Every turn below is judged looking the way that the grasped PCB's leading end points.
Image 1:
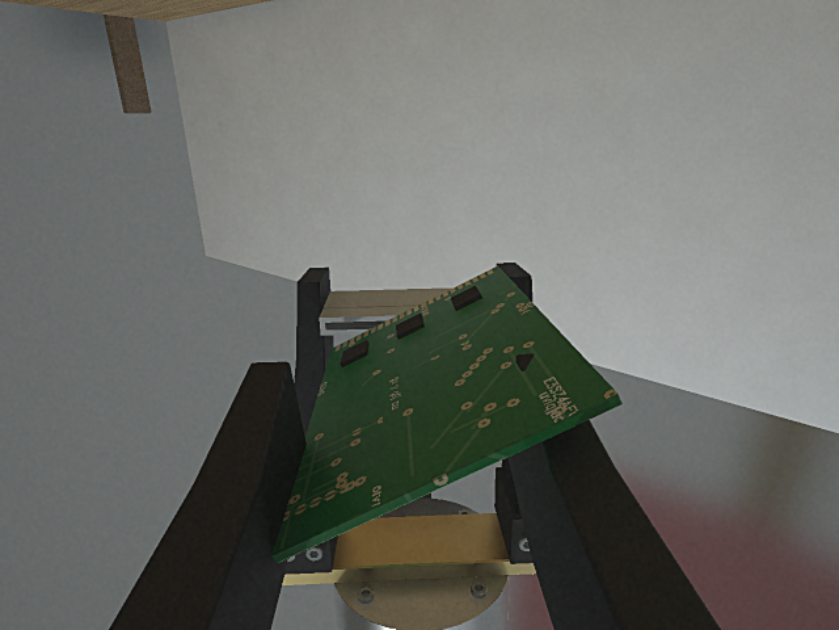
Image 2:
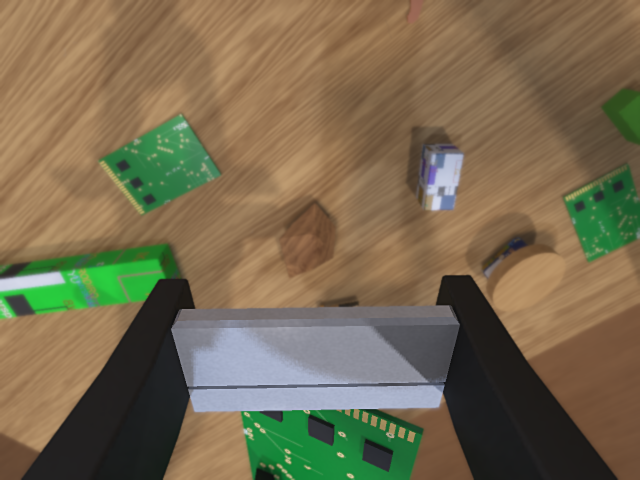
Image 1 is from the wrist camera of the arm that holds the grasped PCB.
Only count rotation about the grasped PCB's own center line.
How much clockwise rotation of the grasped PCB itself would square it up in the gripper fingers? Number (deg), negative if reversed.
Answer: 26
